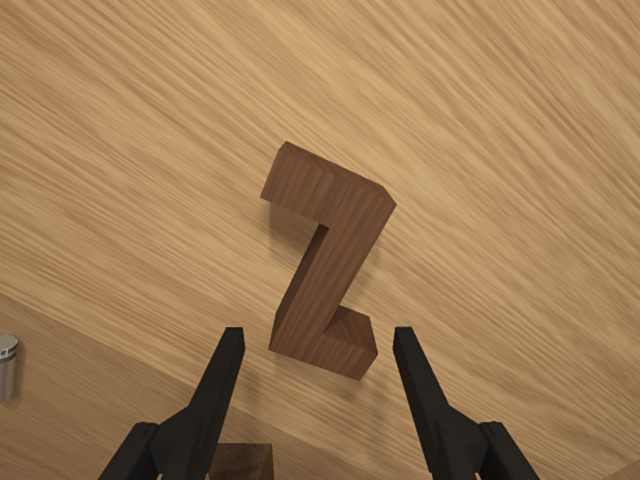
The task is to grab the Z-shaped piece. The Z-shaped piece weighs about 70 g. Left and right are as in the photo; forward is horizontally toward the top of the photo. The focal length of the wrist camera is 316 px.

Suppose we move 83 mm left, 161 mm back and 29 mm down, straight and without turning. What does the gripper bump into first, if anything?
The pyramid

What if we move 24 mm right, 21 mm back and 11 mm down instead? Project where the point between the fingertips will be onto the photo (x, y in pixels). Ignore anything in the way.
(363, 356)

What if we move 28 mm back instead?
(319, 382)

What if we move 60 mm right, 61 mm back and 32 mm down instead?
(411, 379)

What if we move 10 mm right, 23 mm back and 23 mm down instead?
(336, 342)
